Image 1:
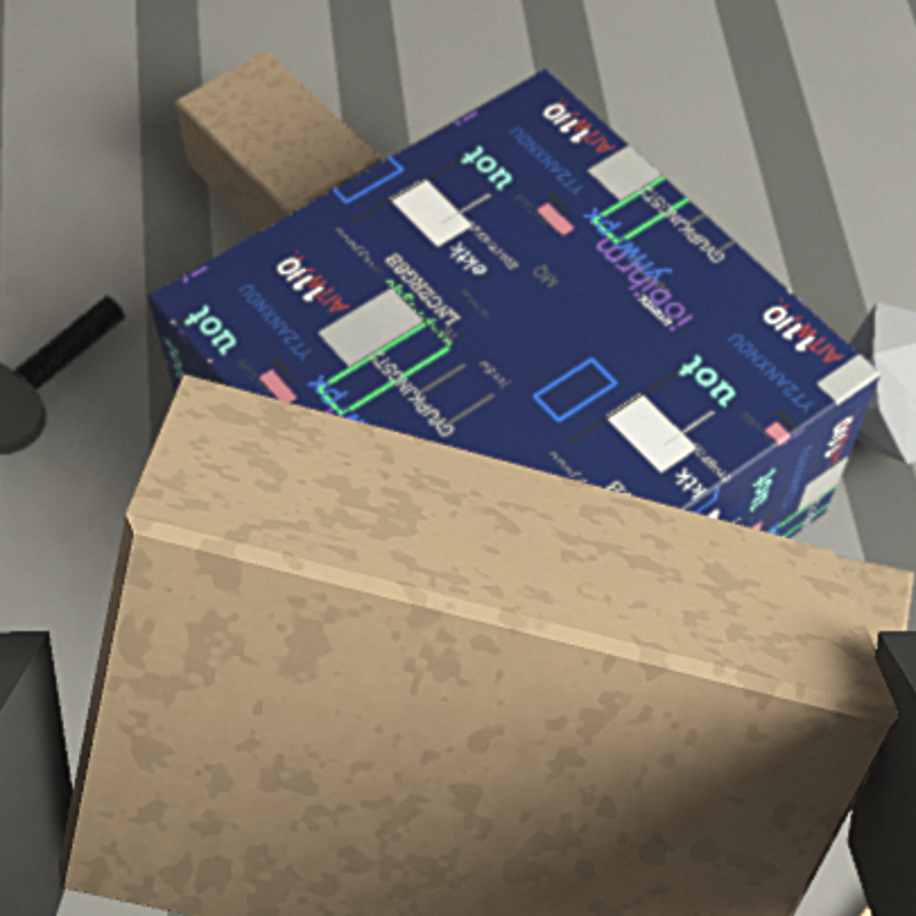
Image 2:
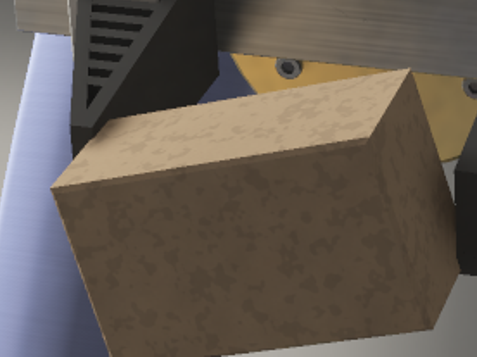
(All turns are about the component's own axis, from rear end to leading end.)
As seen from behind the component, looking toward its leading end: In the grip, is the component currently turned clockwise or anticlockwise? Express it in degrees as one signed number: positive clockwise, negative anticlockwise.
16
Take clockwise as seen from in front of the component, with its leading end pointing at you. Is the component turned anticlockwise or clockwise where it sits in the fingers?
anticlockwise
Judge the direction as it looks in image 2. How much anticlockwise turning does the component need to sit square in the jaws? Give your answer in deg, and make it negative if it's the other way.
-16
